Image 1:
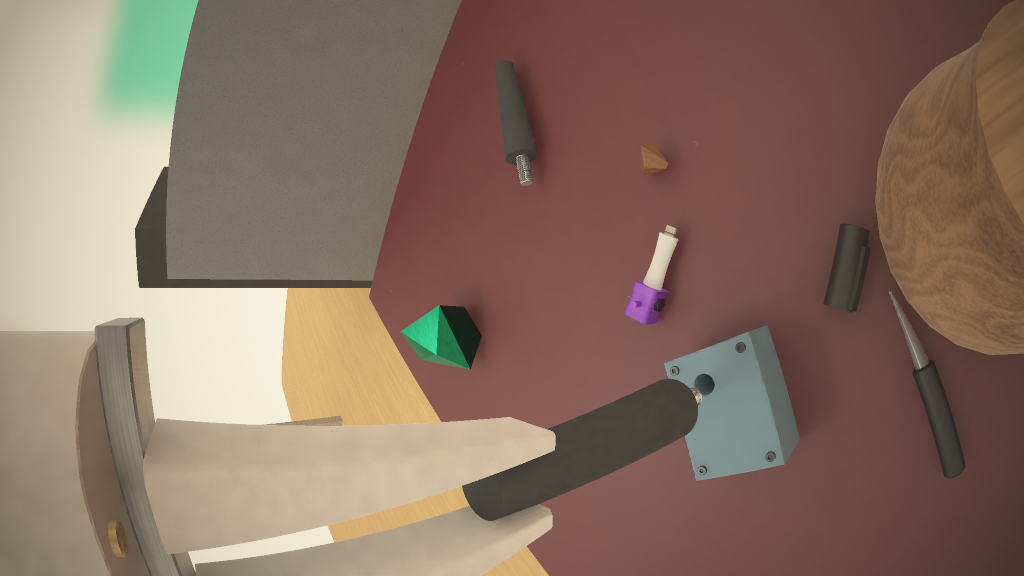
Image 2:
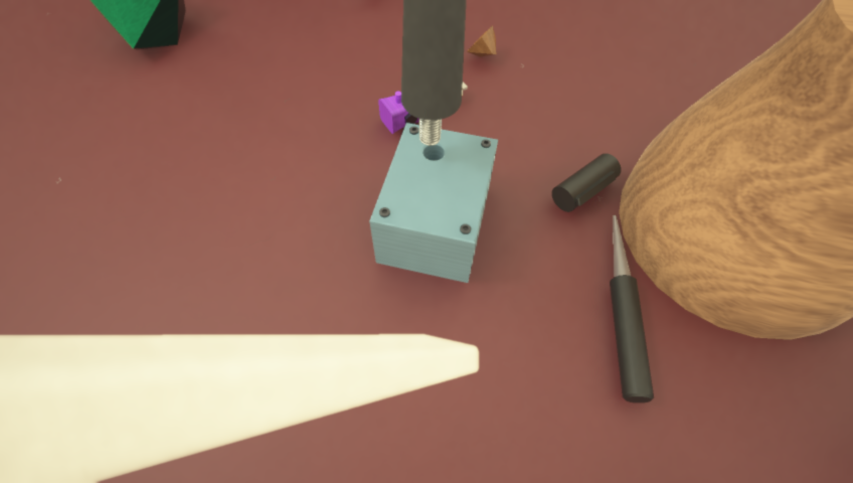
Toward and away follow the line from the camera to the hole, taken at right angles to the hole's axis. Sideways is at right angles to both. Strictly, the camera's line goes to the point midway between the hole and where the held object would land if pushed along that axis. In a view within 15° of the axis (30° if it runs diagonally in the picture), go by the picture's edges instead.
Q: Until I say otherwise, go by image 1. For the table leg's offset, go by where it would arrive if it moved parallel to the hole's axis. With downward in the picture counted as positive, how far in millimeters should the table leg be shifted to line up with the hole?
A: -3 mm

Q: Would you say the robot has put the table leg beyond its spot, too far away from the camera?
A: Yes

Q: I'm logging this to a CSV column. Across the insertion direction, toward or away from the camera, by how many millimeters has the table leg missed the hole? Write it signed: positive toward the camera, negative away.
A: -2

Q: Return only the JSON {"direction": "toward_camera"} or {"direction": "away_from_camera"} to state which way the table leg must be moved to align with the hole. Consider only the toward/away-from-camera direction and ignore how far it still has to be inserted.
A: {"direction": "toward_camera"}
